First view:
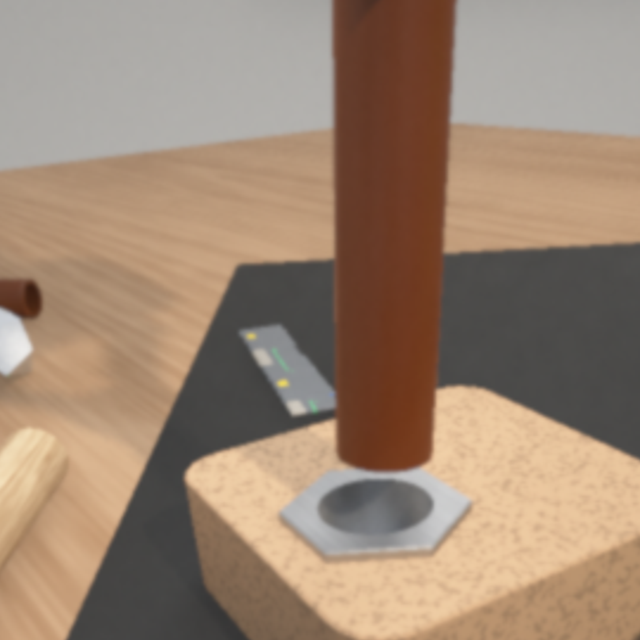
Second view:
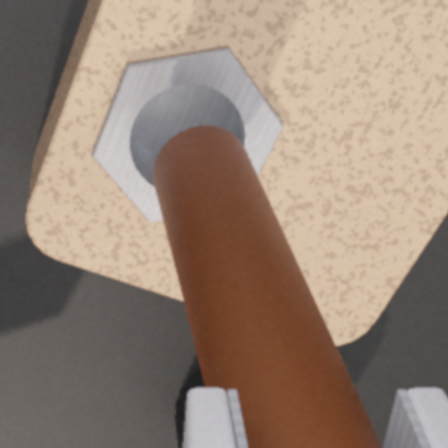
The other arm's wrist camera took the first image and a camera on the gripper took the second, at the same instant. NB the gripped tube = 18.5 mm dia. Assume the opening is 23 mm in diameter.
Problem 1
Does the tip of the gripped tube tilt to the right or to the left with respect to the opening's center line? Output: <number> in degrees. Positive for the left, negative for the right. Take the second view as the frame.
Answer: 3
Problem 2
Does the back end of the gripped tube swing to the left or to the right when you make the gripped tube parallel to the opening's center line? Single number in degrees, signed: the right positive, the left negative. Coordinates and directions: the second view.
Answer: -3
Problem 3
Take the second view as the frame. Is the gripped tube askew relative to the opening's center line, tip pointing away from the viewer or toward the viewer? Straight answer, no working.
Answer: toward
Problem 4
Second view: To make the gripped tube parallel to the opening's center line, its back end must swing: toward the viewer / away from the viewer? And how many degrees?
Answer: toward, 3°
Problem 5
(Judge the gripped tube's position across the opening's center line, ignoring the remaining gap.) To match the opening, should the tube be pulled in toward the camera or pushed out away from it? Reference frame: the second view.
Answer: Pulled in
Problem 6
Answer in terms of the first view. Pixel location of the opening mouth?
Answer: (375, 505)
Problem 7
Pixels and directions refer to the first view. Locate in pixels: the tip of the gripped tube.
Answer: (384, 452)
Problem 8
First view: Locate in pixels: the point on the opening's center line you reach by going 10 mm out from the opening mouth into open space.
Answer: (372, 459)
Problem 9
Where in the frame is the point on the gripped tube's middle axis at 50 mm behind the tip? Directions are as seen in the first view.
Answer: (390, 166)
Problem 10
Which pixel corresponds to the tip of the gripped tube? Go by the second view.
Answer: (200, 171)
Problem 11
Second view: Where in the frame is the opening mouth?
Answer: (187, 141)
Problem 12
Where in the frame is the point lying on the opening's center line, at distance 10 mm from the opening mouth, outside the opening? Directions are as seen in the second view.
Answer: (191, 162)
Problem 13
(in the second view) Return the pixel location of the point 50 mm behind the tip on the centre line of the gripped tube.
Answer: (253, 321)
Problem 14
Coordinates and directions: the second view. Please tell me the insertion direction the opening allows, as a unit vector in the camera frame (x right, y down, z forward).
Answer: [0.00, -0.60, 0.80]
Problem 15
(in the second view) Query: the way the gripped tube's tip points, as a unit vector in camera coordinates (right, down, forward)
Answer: [-0.07, -0.62, 0.78]
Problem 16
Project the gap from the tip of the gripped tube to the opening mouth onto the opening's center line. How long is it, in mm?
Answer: 11.1 mm
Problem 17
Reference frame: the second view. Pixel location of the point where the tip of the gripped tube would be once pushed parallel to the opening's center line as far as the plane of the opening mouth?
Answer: (195, 149)
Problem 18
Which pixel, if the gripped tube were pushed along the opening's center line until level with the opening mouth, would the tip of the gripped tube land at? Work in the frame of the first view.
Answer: (386, 503)
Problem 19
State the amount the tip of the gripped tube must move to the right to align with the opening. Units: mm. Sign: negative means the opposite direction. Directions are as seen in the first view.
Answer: -2.3
